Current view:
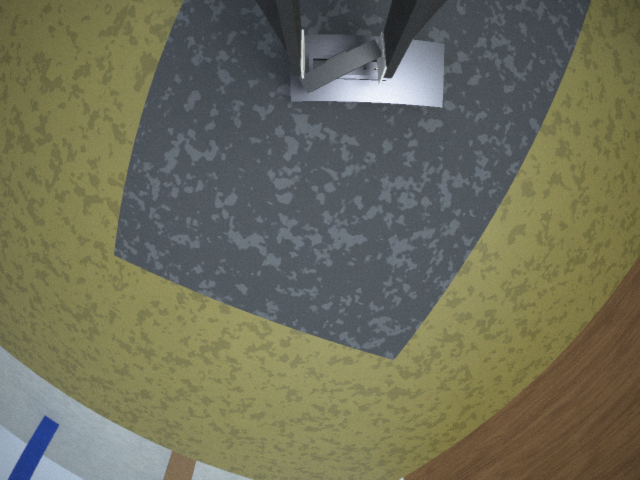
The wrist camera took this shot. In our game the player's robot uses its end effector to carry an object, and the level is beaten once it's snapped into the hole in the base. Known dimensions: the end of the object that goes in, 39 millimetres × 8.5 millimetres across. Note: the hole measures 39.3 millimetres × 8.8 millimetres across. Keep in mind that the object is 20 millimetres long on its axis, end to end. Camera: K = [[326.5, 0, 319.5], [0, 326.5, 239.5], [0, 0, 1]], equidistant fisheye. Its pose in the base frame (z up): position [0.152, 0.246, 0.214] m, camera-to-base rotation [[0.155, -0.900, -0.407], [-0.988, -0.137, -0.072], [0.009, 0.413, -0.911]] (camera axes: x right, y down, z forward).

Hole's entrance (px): (349, 67)
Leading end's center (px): (340, 68)
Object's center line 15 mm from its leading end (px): (340, 66)
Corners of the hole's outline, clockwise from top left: (313, 58), (385, 61), (385, 76), (313, 74)
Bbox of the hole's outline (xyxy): [313, 58, 385, 76]
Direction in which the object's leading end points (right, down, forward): [0.06, -0.45, 0.89]
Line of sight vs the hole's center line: 8°
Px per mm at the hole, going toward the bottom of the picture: 1.8

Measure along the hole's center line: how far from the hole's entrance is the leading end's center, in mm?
Can't tell exactly when looking along the axis: roughly 0 to 14 mm. A side view would settle it.
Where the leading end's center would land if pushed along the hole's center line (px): (340, 68)

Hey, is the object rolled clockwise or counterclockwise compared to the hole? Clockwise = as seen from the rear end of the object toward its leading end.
Counterclockwise

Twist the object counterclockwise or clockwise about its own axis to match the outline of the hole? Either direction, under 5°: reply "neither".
Clockwise

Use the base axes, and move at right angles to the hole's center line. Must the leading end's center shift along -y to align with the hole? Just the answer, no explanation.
Yes

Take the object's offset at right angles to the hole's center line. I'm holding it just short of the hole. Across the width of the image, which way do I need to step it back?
To the right.

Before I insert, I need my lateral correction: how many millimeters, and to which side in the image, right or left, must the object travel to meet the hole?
5.1 mm, right

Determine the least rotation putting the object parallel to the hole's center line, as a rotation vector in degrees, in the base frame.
[3, 3, 0]

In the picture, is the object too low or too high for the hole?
It's too low in the picture.

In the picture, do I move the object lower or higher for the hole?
Move it higher in the picture.

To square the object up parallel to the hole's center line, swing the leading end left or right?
Left

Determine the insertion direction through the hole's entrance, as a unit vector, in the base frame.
[0.00, 0.00, -1.00]

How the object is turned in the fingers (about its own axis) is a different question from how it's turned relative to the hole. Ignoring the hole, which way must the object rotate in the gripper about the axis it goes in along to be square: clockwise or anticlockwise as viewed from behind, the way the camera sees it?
clockwise

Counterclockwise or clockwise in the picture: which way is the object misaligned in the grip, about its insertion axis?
counterclockwise

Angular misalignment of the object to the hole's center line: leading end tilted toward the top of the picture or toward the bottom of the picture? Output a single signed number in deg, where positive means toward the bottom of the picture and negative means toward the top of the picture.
-2
